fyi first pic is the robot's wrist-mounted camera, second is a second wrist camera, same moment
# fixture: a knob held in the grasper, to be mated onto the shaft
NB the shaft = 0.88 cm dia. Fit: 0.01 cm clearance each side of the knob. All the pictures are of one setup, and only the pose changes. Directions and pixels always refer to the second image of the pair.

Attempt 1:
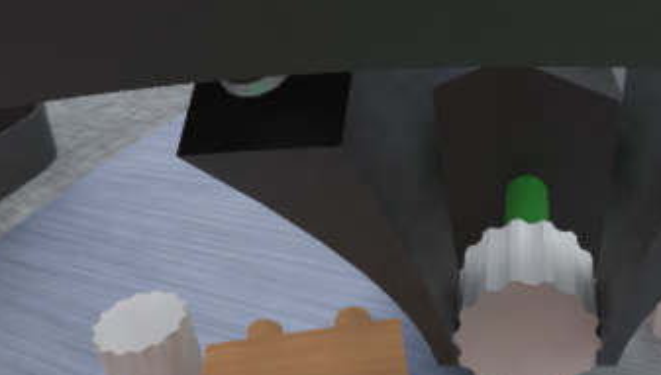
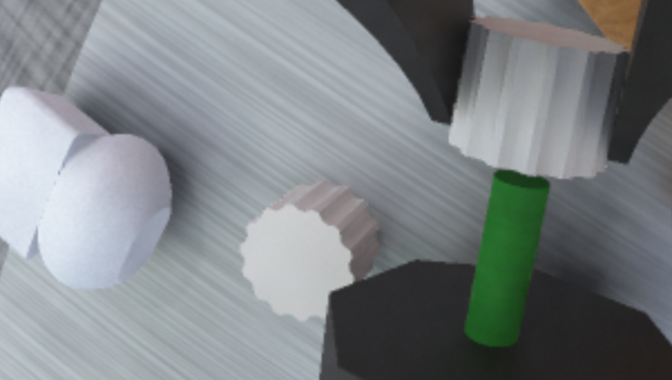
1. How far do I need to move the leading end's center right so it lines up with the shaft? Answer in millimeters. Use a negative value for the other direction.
0
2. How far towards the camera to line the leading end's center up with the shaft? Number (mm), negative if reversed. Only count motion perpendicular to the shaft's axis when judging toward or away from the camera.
0
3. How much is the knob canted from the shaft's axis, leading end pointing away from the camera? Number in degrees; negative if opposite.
0
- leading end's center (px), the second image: (526,152)
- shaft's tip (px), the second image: (522,179)

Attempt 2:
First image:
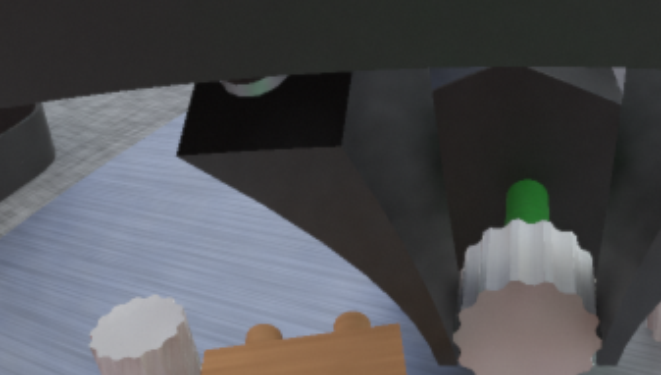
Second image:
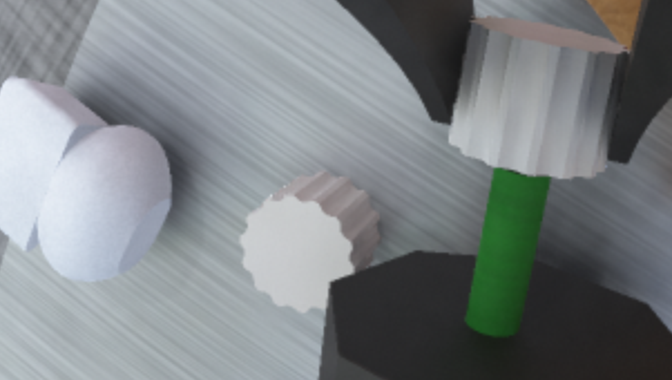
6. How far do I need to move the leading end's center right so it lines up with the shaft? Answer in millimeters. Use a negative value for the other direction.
0
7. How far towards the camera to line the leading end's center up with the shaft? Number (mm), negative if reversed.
0
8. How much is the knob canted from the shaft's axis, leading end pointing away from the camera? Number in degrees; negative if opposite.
0
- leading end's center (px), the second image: (526,152)
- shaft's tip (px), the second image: (523,167)
